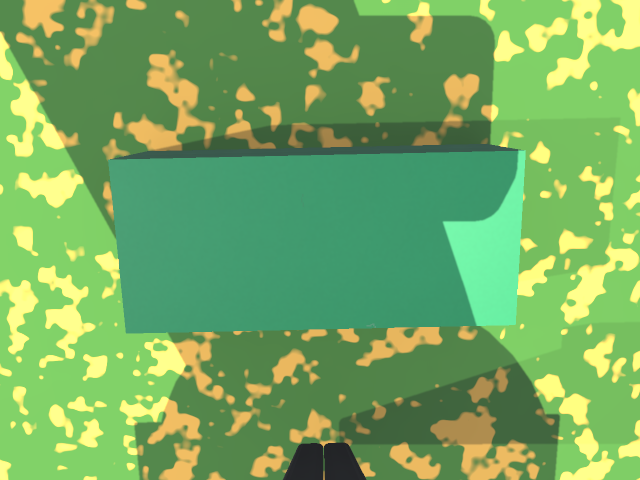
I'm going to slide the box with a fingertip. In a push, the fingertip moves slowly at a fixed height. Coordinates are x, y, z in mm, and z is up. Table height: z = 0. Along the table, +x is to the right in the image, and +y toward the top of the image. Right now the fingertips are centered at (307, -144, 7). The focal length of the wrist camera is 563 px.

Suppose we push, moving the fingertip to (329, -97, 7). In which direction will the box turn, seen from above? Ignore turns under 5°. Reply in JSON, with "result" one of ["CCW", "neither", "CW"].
{"result": "CCW"}

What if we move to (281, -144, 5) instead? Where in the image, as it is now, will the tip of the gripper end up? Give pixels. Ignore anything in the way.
(199, 449)
